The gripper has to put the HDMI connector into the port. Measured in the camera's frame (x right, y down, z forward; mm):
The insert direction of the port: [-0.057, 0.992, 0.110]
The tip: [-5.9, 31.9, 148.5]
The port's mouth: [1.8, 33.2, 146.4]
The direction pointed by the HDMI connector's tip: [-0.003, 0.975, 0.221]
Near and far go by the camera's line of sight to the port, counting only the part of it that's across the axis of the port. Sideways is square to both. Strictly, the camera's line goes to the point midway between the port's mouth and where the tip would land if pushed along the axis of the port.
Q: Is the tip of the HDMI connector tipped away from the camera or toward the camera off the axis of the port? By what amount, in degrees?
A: away, 7°

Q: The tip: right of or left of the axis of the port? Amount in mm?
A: left, 7.8 mm

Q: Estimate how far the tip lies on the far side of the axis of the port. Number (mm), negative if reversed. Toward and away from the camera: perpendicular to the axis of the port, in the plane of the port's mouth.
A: +2.2

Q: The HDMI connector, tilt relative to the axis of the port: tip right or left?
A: right
